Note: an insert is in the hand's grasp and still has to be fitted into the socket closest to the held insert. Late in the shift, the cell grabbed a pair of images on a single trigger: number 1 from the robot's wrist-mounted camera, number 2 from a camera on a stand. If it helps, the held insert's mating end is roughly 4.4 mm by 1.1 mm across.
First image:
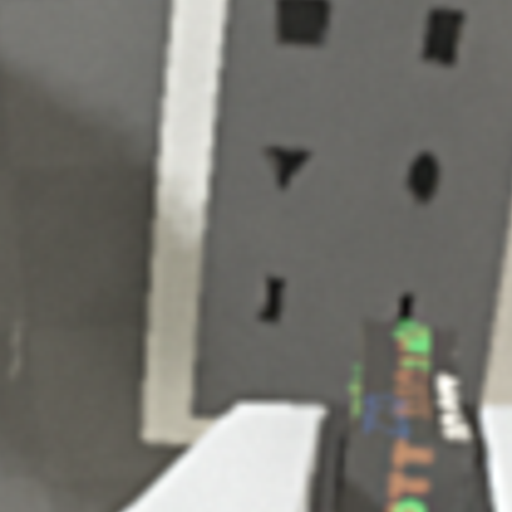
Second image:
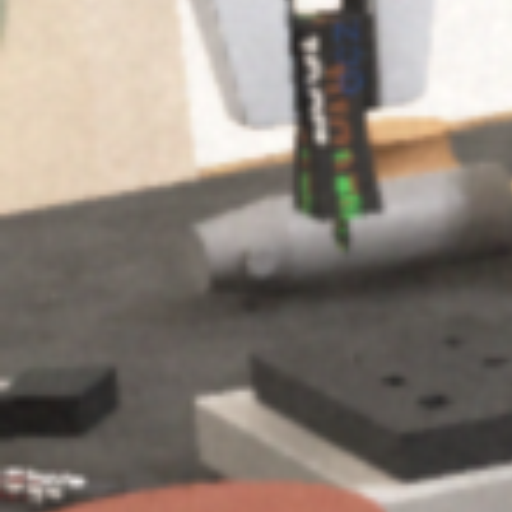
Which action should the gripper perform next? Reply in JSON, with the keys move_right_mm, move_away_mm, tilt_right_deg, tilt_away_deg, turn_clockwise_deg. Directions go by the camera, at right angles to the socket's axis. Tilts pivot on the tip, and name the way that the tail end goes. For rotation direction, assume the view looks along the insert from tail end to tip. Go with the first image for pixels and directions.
{"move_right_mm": 0.2, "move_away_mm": 0.0, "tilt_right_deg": 0, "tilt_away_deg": 0, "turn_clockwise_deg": 0}
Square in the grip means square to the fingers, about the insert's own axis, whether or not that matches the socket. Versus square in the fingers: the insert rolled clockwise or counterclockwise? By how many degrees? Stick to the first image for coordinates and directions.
Can't tell exactly from this view: probably between 15° clockwise and 15° counterclockwise. I'd look again from closer, or from another side.
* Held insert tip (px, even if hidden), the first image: (403, 361)
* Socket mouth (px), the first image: (405, 315)
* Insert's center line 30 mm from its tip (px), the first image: (402, 497)
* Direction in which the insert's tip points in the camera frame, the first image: [-0.02, -0.41, 0.91]
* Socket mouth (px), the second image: (353, 359)
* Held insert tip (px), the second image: (343, 251)
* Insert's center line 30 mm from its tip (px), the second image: (320, 30)
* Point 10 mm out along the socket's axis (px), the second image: (346, 287)
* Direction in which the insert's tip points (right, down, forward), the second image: [0.04, 0.97, 0.24]
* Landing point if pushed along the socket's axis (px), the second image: (354, 359)
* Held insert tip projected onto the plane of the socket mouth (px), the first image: (403, 315)
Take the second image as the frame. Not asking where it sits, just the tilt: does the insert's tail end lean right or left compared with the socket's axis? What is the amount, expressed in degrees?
0°
